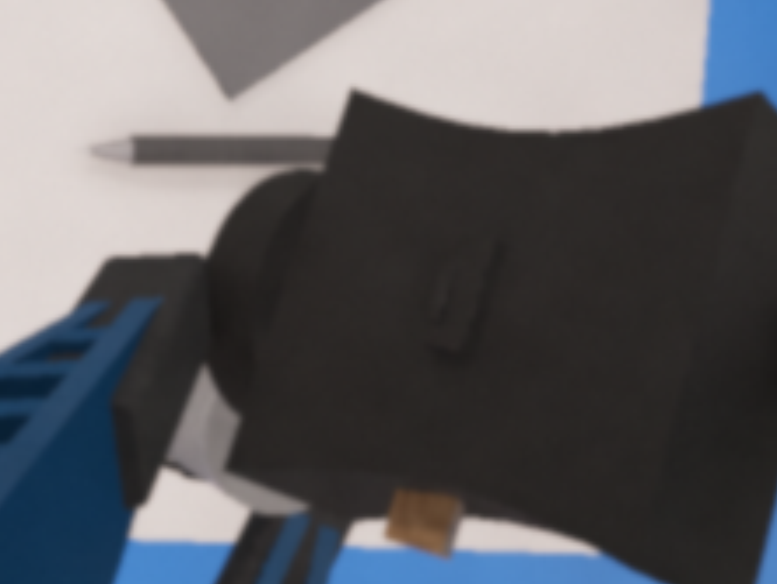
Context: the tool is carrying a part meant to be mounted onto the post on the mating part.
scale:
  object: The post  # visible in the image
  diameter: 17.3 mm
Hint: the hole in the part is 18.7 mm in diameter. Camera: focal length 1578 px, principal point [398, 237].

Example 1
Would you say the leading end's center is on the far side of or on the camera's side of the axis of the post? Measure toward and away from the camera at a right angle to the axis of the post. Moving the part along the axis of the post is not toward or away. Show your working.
Leading end at [295, 300], post at [281, 436]
Gap along the axis ≈ 7.1 mm
Pushed straight on, it lands at [278, 298]
Its miss has a component of 41.1 px towards the camera
Scale that way ≈ 8.75 px/mm
Offset = 41.1 / 8.75 = 4.7 mm
=> camera's side
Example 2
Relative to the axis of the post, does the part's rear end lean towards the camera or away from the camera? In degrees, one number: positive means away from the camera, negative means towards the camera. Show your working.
Leading end at [295, 300]
50 mm back along its center line: [710, 355]
If it were straight, that would be at [465, 320]
The difference has a component of 283.4 px away from the camera
At about 11.26 px/mm, that's 283.4 / 11.26 = 25.2 mm
Its rear end leans asin(25.2 / 50) = 30° that way, so its leading end points towards the camera
=> 30
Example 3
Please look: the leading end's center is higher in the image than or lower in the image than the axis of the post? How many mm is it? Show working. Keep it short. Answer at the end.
Leading end at [295, 300], post at [281, 436]
Gap along the axis ≈ 7.1 mm
Pushed straight on, it lands at [278, 298]
Its miss has a component of 131.8 px up in the image
Scale that way ≈ 9.09 px/mm
Offset = 131.8 / 9.09 = 14.5 mm
=> higher, 14.5 mm
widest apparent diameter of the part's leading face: 264 px
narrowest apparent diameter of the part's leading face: 184 px
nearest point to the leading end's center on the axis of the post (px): [298, 443]
